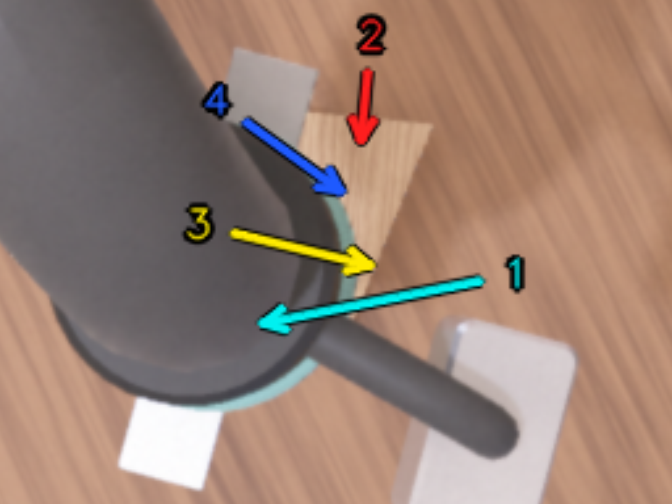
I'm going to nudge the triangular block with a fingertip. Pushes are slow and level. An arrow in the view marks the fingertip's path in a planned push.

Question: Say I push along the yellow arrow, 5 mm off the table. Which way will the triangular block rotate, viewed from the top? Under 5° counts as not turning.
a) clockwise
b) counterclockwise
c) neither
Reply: b
